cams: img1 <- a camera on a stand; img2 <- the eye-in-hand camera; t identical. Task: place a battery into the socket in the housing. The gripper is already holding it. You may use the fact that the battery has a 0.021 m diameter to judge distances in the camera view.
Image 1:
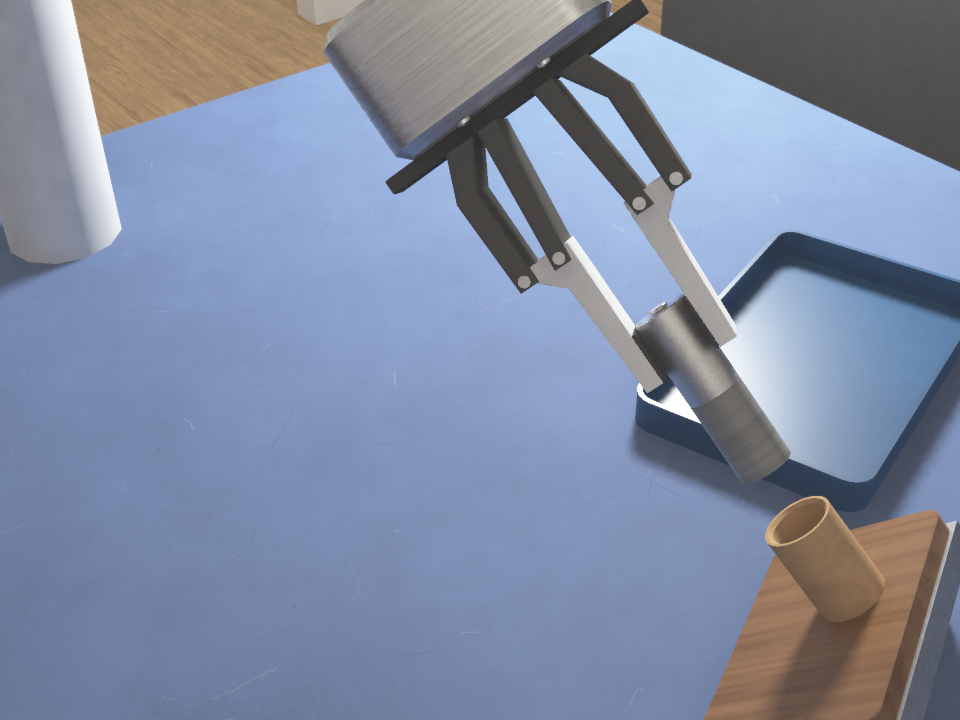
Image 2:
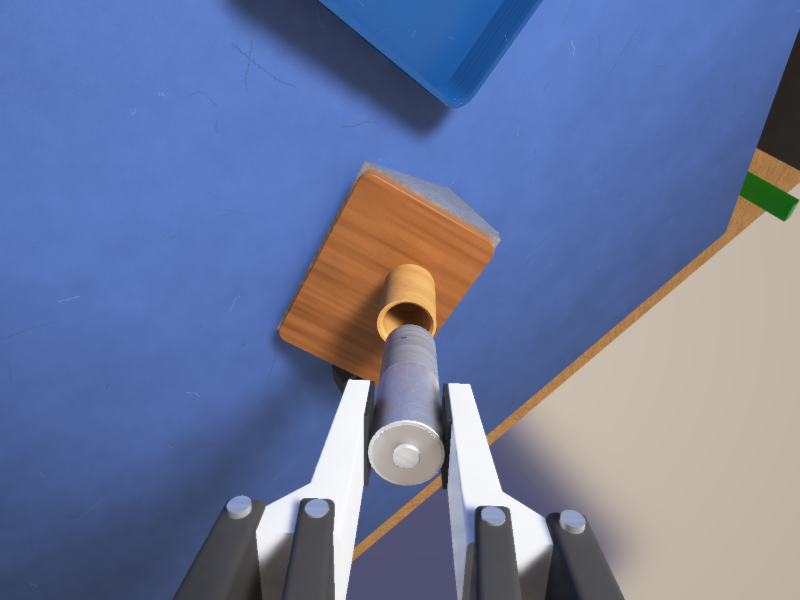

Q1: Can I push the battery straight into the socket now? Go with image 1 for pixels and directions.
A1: No. Swing the battery's rear end 9° nearer to the camera, pivoting on its tip. Shift the battery 3 mm to the left and 3 mm nearer to the camera. Then push it straight in.

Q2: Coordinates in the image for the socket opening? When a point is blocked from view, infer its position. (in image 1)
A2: (796, 520)

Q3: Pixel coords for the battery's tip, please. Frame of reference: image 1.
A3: (766, 467)

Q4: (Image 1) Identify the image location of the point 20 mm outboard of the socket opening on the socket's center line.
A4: (766, 480)

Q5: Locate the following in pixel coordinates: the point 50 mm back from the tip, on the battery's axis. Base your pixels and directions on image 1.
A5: (689, 355)

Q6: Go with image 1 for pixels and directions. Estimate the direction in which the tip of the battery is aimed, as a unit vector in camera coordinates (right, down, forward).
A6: [0.57, 0.82, 0.07]

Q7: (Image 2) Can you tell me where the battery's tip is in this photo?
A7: (409, 347)

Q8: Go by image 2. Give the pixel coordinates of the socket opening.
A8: (406, 325)

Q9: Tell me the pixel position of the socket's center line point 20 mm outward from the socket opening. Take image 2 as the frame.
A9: (404, 350)

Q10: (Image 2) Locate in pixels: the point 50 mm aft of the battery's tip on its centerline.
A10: (407, 414)

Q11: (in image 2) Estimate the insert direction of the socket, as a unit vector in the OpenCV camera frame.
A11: [0.05, -0.47, 0.88]

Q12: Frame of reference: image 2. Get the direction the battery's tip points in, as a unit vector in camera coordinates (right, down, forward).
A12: [0.03, -0.32, 0.95]

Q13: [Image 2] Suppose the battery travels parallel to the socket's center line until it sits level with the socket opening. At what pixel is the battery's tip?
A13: (411, 319)

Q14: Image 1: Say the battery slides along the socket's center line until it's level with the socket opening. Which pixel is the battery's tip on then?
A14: (800, 513)

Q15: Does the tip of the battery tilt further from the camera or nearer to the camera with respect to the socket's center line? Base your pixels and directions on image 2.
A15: Further
